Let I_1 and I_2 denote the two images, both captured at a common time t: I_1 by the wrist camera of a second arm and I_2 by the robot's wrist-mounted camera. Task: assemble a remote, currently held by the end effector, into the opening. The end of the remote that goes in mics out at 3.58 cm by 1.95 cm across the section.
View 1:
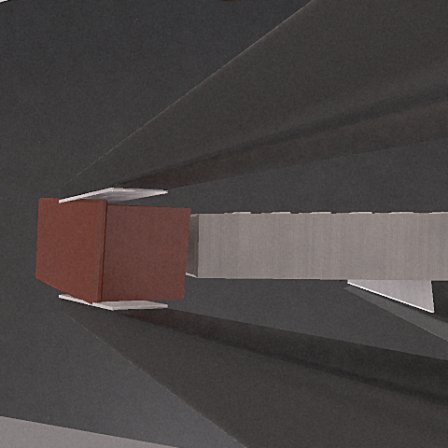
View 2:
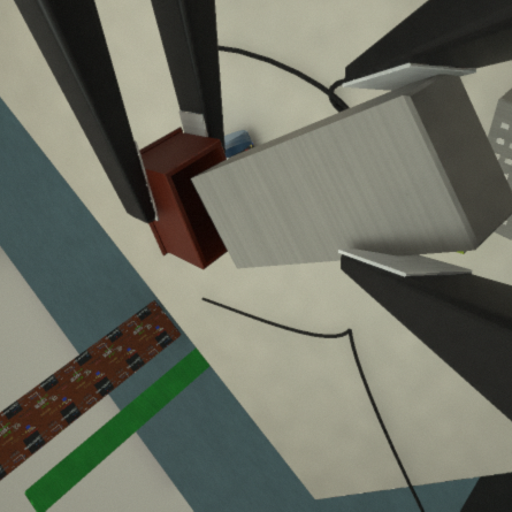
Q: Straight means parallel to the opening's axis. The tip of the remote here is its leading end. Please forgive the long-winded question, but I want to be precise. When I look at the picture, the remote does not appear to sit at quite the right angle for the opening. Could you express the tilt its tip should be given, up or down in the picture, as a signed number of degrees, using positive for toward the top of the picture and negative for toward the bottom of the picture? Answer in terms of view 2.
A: +16°

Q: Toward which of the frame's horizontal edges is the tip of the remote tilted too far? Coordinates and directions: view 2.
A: Toward the bottom edge

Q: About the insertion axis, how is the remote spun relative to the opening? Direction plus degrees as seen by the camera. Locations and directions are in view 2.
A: CW 5°

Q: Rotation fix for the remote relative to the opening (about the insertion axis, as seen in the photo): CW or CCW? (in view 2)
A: CCW

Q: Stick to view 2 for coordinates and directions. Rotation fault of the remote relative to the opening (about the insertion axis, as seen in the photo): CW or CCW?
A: CW

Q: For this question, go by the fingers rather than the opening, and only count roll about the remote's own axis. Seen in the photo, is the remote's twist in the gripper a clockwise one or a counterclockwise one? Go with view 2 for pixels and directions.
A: It's a counterclockwise twist.

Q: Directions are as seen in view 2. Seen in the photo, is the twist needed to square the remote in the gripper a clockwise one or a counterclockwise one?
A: It's a clockwise twist.

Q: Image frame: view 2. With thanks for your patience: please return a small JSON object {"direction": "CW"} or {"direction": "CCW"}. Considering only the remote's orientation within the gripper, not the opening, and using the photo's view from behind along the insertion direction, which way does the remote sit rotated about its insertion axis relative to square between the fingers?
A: {"direction": "CCW"}

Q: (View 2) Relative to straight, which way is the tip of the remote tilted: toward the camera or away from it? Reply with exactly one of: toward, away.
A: away

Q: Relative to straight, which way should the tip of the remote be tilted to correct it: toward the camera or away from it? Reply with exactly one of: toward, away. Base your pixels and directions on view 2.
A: toward
